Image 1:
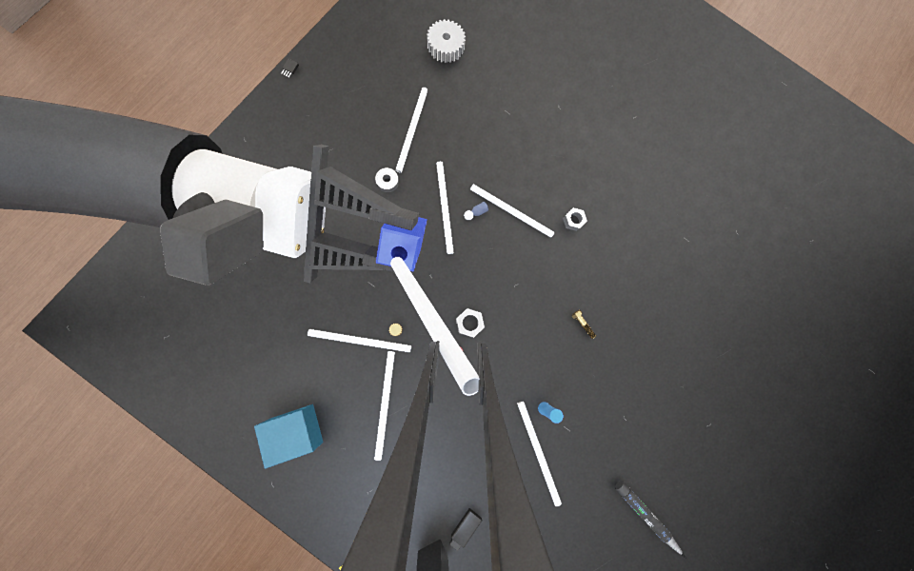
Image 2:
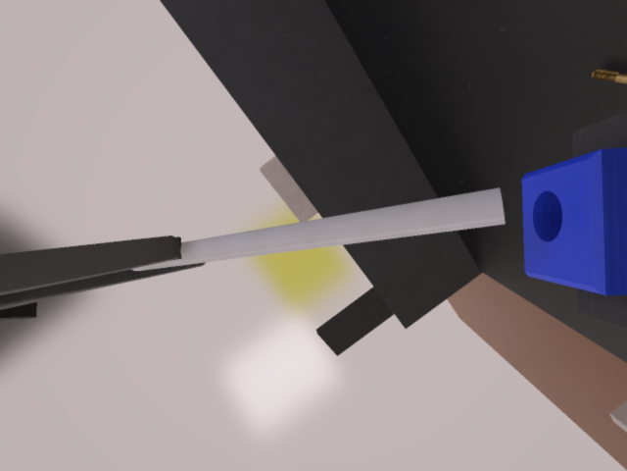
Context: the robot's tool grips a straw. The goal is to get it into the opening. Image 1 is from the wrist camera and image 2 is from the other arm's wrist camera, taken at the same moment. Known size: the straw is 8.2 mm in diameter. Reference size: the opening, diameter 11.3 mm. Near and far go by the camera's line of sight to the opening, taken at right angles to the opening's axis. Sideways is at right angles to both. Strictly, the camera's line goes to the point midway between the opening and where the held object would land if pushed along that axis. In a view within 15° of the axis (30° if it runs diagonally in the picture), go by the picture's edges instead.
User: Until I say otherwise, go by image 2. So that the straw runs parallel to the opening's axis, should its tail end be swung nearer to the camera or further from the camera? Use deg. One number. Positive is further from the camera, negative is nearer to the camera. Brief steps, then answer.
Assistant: If it were straight, the straw would be seen about 67° from end-on
It's seen about 88° from end-on
Its tail end leans 88 - 67 = 21° further from the camera, so its tip points nearer to the camera
So: -21
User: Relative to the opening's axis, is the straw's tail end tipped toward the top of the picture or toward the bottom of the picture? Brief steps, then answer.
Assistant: Tip at [502, 205]
50 mm back along its center line: [308, 234]
If it were straight, that would be at [283, 215]
The difference has a component of 21.6 px toward the bottom of the picture
At about 3.77 px/mm, that's 21.6 / 3.77 = 5.7 mm
Its tail end leans asin(5.7 / 50) = 7° that way, so its tip points toward the top of the picture
So: Down
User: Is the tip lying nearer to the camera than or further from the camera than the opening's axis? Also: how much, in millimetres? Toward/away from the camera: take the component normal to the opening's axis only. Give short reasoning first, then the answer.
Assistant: Image 2: tip at [502, 205], opening at [546, 216]
Image 1: tip at [397, 263], opening at [399, 253]
Let g be the gap along the axis, d the offset away from image 2's camera, and s the offset downward in image 2
s ≈ -2.7 mm
In image 2 it looks 8.2 mm out along the axis: 0.88 g + 0.48 d + 0.01 s = 8.2
In image 1 it looks 1.2 mm across the axis (right is positive): 0.98 d - 0.18 s = 1.2
Solving: g = 9.0 mm, d = 0.7 mm
So: Further, 0.7 mm
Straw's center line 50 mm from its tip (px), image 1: [417, 295]
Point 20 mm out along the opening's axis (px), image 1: [393, 265]
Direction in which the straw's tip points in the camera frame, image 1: [-0.36, -0.40, 0.84]
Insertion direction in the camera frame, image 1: [0.02, -0.44, 0.90]
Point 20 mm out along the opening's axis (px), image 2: [452, 220]
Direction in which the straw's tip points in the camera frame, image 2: [0.88, -0.13, -0.46]
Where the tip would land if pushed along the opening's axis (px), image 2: [544, 204]
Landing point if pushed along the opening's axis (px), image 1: [399, 257]
